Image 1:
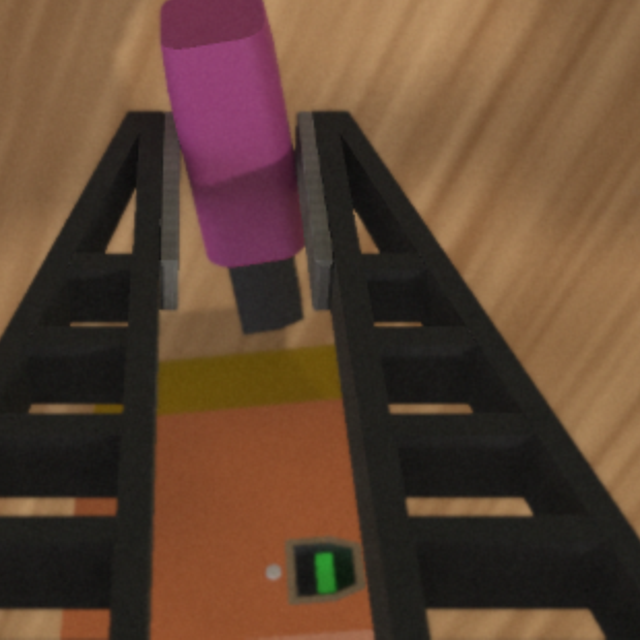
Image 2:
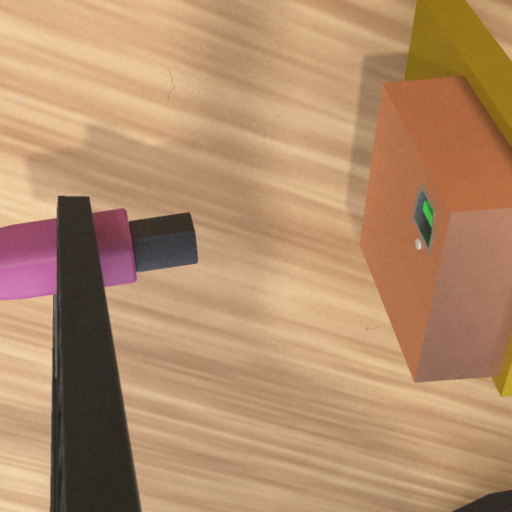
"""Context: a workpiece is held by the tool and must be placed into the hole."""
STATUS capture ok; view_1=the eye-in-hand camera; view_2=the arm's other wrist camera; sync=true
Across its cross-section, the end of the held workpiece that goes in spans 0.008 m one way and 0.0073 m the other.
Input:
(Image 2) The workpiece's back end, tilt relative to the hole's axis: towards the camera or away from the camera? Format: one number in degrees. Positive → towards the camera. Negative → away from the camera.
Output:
0
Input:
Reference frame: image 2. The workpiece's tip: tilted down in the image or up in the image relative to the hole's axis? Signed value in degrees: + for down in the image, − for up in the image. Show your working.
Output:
Tip at (193, 235)
30 mm back along its center line: (39, 258)
If it were straight, that would be at (38, 248)
The difference has a component of 10.4 px down in the image
At about 5.19 px/mm, that's 10.4 / 5.19 = 2.0 mm
Its back end leans asin(2.0 / 30) = 4° that way, so its tip points up in the image
=> -4
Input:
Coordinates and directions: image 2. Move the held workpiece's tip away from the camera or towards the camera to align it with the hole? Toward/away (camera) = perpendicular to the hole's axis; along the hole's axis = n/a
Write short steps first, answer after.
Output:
Image 2: tip at (193, 235), hole at (424, 216)
Image 1: tip at (272, 309), hole at (324, 568)
Let g be the gap along the axis, d the offset away from image 2's camera, and s the offset downward in image 2
s ≈ 0.1 mm
In image 2 it looks 41.4 mm out along the axis: 0.95 g + 0.31 d = 41.4
In image 1 it looks -2.4 mm across the axis (right is positive): -0.64 d - 0.77 s = -2.4
Solving: g = 42.4 mm, d = 3.6 mm
=> Towards
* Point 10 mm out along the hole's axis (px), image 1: (318, 516)
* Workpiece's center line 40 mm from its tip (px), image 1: (211, 17)
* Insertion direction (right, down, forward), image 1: [0.13, 0.84, 0.52]
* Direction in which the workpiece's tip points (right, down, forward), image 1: [0.19, 0.81, 0.55]
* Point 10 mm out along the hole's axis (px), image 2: (370, 220)
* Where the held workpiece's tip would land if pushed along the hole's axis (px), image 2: (418, 217)
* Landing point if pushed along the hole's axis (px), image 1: (305, 554)
